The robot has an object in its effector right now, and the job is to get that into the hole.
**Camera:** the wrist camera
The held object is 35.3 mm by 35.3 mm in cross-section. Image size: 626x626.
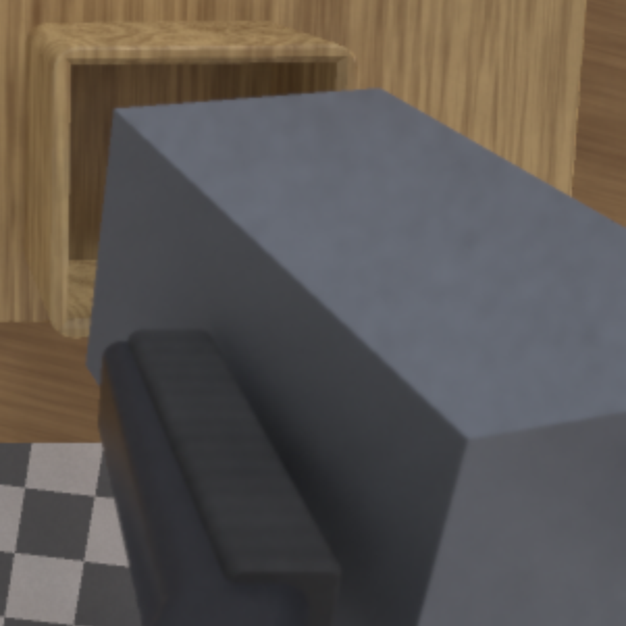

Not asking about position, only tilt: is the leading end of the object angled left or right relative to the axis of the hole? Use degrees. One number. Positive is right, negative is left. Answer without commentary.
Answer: -13
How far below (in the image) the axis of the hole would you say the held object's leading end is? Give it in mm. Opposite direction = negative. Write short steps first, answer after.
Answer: Leading end at (230,228), hole at (202,194)
Gap along the axis ≈ 14.0 mm
Pushed straight in, it lands at (194,194)
Its miss has a component of 0.3 px up in the image
Scale that way ≈ 7.05 px/mm
Offset = 0.3 / 7.05 = 0.0 mm
So: 0.0
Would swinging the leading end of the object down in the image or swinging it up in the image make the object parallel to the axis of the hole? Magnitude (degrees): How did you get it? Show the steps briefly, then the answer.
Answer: Leading end at (230,228)
50 mm back along its center line: (584,564)
If it were straight, that would be at (467,454)
The difference has a component of 129.5 px down in the image
At about 12.32 px/mm, that's 129.5 / 12.32 = 10.5 mm
Its tail end leans asin(10.5 / 50) = 12° that way, so its leading end points up in the image
So: down, 12°
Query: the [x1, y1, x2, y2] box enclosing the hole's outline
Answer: [68, 63, 340, 321]
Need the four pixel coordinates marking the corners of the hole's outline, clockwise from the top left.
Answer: (72,65), (340,63), (328,319), (68,321)
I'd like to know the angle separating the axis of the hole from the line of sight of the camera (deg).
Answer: 25°
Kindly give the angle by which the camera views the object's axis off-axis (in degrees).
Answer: 45°
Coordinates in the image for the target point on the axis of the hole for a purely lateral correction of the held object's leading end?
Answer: (239,228)
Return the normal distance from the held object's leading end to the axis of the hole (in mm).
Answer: 1.0 mm
